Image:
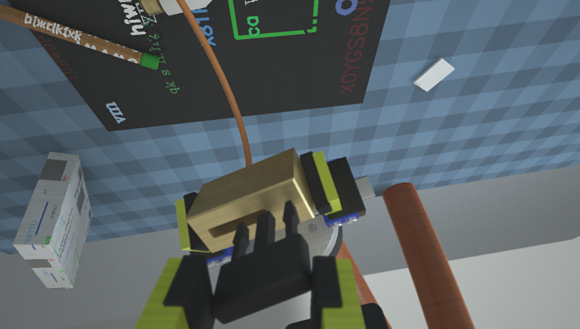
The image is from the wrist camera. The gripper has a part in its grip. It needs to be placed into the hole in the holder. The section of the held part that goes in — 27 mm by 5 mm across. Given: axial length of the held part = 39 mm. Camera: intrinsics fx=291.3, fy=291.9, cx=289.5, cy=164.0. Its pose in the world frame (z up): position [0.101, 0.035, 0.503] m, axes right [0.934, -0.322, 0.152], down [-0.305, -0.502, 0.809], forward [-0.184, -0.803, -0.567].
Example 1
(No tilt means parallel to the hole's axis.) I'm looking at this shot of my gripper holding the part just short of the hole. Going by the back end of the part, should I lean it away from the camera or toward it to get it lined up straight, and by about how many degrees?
Away from the camera, 1.7°

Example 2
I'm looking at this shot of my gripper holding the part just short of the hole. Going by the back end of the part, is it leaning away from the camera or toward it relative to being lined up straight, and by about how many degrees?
Toward the camera, 1.7°

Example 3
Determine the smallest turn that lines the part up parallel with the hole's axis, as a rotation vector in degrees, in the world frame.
[0, -2, 1]

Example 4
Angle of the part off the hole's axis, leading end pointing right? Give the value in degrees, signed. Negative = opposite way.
-1.8

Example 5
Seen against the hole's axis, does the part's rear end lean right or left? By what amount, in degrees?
1.8° right

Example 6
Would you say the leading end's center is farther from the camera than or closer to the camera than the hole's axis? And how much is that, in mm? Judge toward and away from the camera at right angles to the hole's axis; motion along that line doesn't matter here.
8.4 mm closer

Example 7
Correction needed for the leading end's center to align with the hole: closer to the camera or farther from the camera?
Farther

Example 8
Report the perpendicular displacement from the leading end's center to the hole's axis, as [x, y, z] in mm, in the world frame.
[-13.5, -1.1, 0.6]

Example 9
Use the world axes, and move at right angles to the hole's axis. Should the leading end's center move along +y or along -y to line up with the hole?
-y

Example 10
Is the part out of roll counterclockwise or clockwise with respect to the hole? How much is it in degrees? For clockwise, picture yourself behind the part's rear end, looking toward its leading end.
3.9° counterclockwise

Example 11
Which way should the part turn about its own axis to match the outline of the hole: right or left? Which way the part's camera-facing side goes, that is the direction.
Right

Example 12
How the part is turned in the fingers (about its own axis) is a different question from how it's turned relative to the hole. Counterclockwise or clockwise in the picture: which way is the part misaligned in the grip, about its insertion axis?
counterclockwise

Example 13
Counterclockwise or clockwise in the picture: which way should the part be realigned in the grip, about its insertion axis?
clockwise
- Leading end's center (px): (266, 216)
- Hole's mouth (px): (238, 223)
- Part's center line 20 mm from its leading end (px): (263, 253)
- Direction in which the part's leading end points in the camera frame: [-0.02, -0.46, 0.89]
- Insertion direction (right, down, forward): [0.01, -0.48, 0.88]
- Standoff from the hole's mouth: 2.4 mm
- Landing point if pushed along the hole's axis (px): (267, 212)
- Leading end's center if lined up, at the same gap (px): (237, 227)
